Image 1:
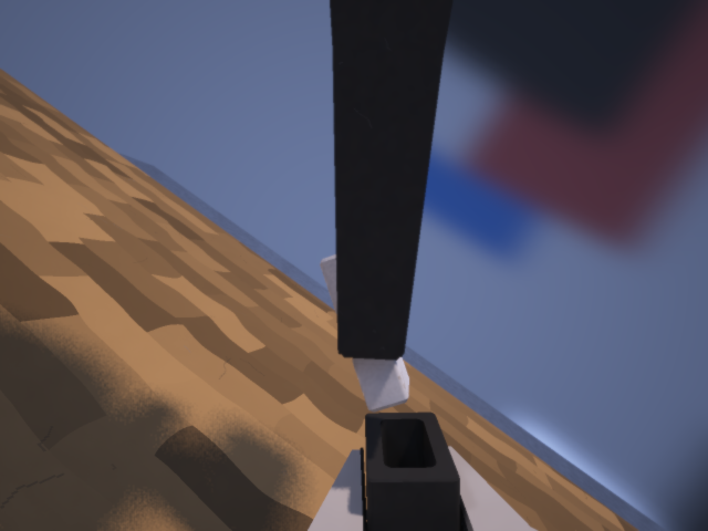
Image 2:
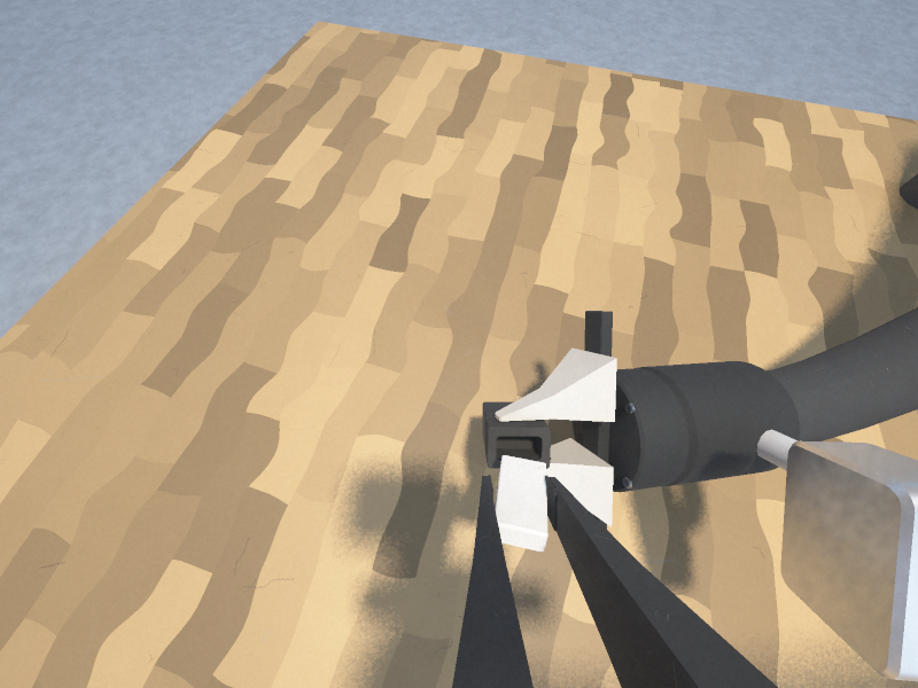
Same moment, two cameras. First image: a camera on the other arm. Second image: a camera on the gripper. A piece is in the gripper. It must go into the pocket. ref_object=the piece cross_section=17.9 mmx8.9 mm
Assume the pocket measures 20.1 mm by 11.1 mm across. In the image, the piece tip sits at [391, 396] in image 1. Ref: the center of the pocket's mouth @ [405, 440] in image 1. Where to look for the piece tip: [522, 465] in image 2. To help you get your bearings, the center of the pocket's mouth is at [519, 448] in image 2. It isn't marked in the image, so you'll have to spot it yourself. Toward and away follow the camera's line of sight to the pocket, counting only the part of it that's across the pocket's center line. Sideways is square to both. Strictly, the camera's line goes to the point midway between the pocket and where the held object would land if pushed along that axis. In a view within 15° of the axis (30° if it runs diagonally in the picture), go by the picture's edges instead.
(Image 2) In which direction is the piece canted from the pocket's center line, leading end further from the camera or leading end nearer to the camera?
Nearer

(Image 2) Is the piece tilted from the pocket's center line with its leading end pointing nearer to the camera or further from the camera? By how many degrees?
Nearer, 13°

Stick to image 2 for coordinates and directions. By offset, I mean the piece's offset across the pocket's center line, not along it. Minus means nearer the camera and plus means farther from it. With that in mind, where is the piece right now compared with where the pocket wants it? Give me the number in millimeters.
+2.8 mm

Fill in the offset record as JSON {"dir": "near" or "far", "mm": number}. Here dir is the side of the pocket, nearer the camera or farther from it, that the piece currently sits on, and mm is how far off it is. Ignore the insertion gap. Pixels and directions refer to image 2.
{"dir": "far", "mm": 2.8}

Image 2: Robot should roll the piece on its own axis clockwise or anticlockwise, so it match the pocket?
anticlockwise

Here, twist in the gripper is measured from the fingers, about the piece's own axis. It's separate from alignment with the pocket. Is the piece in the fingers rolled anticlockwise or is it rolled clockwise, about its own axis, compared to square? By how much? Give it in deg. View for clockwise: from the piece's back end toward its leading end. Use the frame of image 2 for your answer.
Clockwise, 4°

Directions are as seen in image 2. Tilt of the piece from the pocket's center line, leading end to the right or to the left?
Right

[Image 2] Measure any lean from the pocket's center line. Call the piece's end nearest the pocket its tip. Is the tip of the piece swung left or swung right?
It's swung right.

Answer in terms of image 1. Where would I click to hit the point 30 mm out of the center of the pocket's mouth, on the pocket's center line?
[404, 314]

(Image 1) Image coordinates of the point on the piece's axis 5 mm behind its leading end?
[384, 375]

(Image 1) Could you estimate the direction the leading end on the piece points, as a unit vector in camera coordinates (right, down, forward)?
[0.32, 0.94, -0.09]

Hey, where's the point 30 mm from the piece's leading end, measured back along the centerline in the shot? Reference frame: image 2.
[519, 527]

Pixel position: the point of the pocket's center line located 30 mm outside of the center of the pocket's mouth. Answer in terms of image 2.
[531, 481]

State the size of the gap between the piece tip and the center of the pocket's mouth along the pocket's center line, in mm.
10.8 mm

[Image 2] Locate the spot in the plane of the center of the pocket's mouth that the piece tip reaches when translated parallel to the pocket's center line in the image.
[518, 455]

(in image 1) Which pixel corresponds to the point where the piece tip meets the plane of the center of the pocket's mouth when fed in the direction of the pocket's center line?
[392, 440]
